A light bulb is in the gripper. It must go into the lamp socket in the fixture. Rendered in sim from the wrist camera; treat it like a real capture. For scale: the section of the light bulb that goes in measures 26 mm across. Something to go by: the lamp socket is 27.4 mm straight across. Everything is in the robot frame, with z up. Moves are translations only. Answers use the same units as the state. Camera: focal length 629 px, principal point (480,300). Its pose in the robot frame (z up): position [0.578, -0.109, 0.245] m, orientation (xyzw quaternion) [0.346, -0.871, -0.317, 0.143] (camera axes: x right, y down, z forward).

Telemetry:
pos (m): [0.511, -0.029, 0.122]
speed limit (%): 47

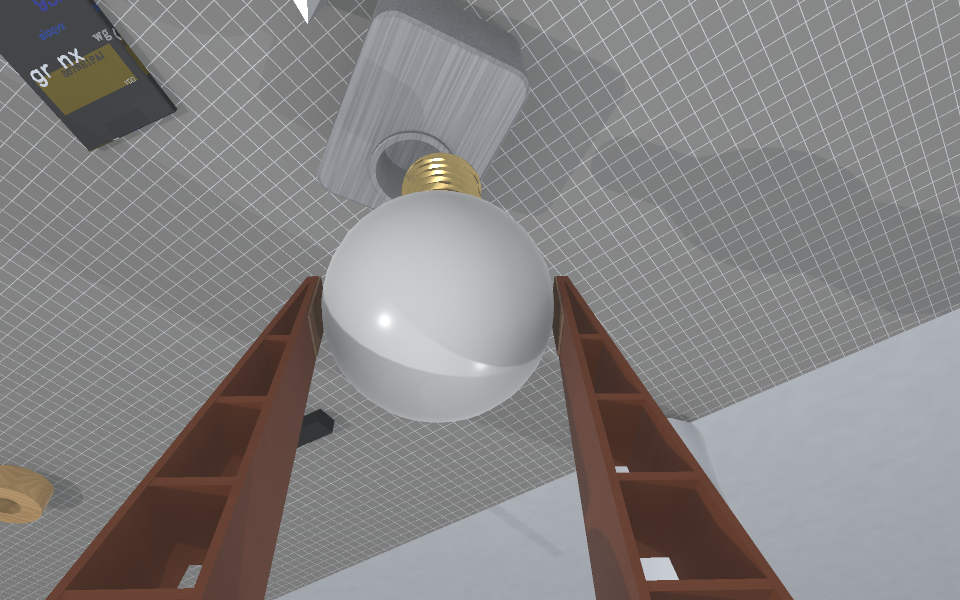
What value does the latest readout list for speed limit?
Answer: 47%
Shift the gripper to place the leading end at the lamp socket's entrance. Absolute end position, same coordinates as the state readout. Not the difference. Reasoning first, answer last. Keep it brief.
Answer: Now at [0.511, -0.029, 0.122]
Move by [0.002, 0.014, -0.024]
x: 0.511 + 0.002 = 0.513
y: -0.029 + 0.014 = -0.015
z: 0.122 - 0.024 = 0.098
So: [0.513, -0.015, 0.098]
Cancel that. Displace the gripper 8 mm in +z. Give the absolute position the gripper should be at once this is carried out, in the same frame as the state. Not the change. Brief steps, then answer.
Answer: Now at [0.511, -0.029, 0.122]
Move by [0.000, 0.000, 0.008]
x: 0.511 + 0.000 = 0.511
y: -0.029 + 0.000 = -0.029
z: 0.122 + 0.008 = 0.130
So: [0.511, -0.029, 0.130]
